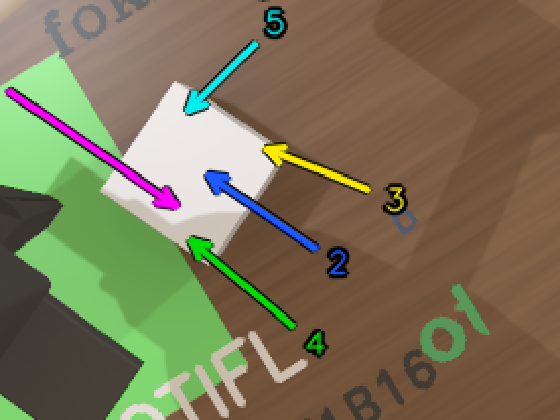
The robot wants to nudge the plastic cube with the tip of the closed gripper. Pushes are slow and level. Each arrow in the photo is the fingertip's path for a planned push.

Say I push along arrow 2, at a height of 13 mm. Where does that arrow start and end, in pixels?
From [314, 247] to [208, 175]

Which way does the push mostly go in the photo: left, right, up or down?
left

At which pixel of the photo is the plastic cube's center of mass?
[199, 171]

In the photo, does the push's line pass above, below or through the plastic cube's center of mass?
Through it

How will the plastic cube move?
It slides along with almost no turn.
